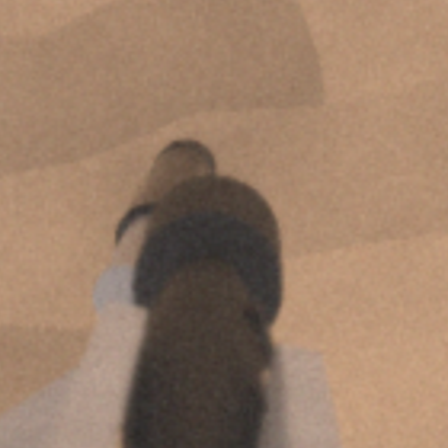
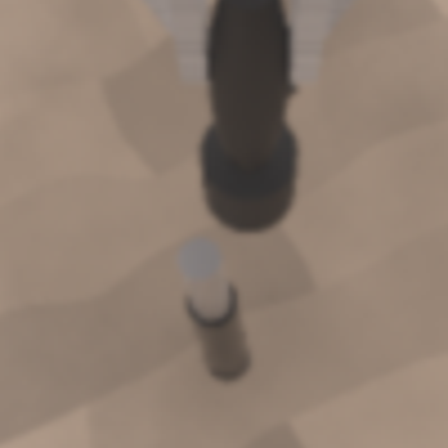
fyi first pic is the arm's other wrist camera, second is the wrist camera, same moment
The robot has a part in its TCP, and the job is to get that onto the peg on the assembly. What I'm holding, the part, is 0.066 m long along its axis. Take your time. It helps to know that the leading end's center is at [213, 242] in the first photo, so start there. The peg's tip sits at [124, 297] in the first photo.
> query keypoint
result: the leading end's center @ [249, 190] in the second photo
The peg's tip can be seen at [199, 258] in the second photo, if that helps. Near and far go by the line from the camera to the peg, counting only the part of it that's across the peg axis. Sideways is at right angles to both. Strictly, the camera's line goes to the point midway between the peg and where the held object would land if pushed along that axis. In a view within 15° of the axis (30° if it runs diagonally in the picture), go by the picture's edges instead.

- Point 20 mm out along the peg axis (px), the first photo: [97, 354]
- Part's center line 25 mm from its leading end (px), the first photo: [204, 314]
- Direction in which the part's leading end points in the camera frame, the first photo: [0.00, 0.00, 1.00]
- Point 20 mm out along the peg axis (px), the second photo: [188, 218]
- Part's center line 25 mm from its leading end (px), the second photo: [249, 130]
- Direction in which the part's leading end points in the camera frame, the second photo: [0.00, 0.29, 0.96]
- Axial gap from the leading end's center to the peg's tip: 5.2 mm
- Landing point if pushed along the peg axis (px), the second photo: [250, 201]
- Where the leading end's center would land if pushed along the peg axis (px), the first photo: [216, 230]
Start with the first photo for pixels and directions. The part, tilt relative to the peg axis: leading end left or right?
Left
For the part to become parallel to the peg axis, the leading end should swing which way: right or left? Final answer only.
Right
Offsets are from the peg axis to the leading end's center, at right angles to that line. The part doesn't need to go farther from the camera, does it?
Yes, it does.
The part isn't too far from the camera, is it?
No, it isn't.
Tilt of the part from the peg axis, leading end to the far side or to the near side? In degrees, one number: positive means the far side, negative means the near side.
0
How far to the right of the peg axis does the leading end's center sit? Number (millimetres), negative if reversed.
6.9
